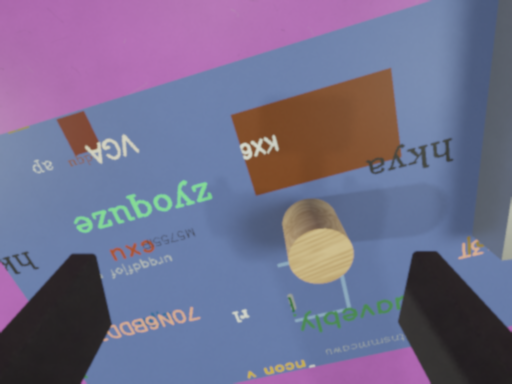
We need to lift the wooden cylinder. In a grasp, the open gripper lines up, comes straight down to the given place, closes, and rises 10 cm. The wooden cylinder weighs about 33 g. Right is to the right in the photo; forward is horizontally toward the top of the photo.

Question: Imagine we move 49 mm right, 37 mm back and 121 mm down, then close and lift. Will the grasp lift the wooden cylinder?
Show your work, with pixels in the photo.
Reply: Open fingertips: (272, 209) and (389, 208)
Their height above the table: 25 mm
Way in: clear.
The fingers overlap it by 19 mm from their tips.
They meet a corner or a slope.
That's too steep for friction to hold.
Answer: No.
